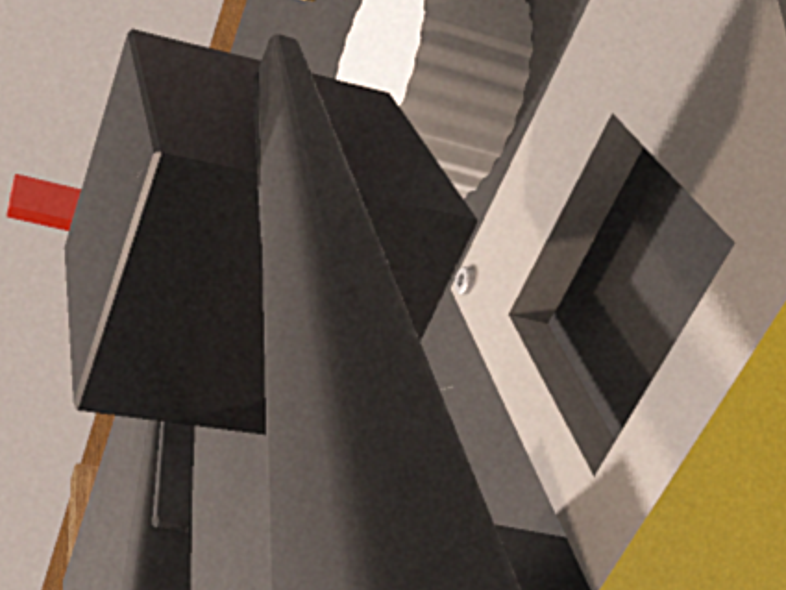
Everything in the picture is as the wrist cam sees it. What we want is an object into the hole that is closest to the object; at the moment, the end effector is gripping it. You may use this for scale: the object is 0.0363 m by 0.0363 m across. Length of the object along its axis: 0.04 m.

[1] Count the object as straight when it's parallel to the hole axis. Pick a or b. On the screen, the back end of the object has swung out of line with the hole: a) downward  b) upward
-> a

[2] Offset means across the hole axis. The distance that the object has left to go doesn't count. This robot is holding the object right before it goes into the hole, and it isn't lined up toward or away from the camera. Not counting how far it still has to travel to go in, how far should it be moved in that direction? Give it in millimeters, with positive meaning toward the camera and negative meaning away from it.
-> -1.2 mm

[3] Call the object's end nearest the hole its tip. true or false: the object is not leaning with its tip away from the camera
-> false

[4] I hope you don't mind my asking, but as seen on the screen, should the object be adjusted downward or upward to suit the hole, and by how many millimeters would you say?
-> Upward, 4.3 mm

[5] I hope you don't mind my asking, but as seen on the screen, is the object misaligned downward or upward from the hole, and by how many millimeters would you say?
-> Downward, 4.3 mm
